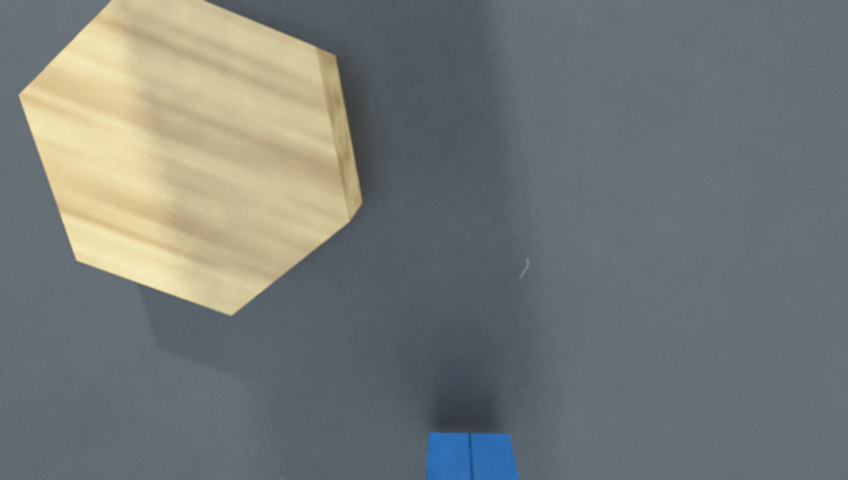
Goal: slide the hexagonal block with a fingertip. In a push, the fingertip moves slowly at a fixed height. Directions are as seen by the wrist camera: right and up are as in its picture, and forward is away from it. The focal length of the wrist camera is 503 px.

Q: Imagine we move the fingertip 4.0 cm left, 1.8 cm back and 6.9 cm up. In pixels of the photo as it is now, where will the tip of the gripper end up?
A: (284, 158)

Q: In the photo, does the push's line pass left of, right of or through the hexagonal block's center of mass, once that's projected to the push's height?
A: Right of it

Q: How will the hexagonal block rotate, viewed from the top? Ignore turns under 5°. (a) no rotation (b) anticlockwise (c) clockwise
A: b

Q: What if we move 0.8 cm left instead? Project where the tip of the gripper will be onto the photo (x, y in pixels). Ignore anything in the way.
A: (437, 446)
